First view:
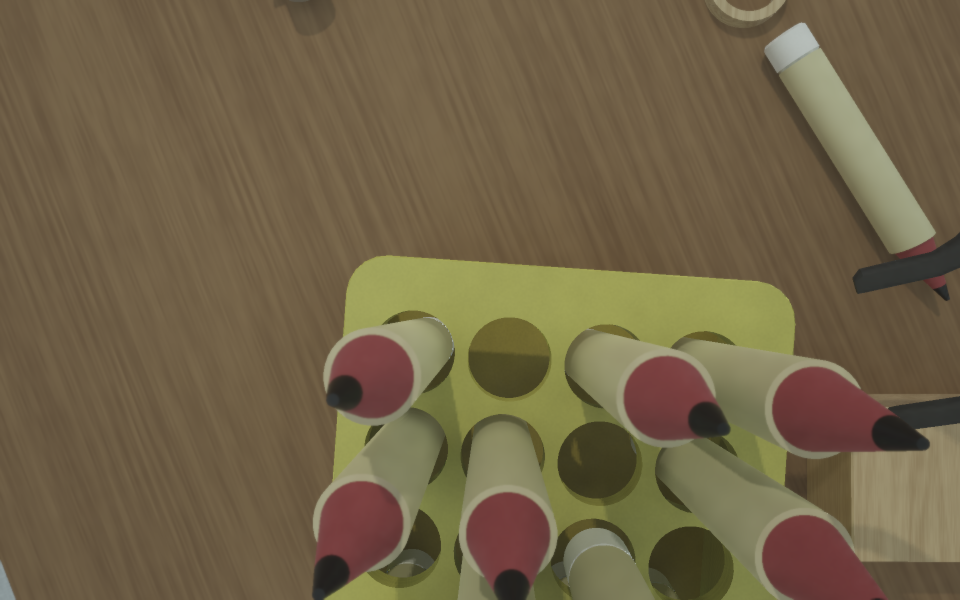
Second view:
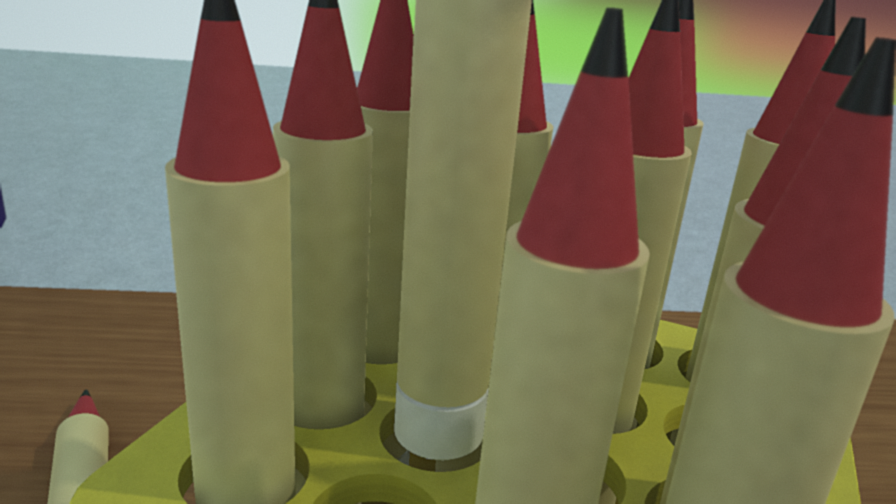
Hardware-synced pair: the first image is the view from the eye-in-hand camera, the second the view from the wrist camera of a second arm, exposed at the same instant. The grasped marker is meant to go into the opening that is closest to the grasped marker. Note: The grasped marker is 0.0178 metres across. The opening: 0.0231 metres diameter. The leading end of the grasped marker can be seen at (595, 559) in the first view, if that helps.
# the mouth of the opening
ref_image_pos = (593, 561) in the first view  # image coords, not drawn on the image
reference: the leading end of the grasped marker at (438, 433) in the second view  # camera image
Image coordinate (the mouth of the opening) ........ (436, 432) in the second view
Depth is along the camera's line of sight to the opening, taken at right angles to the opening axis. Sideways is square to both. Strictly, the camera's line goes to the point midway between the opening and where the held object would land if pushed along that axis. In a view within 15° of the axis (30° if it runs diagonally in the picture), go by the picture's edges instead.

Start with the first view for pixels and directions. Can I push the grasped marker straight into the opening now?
Yes. It's lined up and straight, so push it straight in.
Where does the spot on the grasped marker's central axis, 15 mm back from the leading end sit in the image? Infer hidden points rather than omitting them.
(605, 584)
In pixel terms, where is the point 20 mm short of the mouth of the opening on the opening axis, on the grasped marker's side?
(606, 595)
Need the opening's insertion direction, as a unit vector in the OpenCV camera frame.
[0.02, 0.01, 1.00]
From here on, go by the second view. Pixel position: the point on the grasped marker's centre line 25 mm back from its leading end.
(447, 325)
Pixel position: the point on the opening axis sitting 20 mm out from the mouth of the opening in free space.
(443, 347)
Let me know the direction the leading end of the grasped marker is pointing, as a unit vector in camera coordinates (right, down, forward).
[-0.07, 0.91, 0.41]
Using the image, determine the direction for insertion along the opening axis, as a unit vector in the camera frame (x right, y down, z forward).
[-0.07, 0.91, 0.41]
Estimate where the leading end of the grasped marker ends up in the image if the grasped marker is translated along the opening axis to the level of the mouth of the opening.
(438, 435)
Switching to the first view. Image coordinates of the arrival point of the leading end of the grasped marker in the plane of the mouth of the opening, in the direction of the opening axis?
(595, 558)
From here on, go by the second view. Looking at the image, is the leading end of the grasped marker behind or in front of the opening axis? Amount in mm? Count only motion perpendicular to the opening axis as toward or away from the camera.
0.8 mm in front
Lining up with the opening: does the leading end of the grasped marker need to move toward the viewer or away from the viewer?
Away
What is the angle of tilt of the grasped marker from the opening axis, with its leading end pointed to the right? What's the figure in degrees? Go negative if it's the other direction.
0
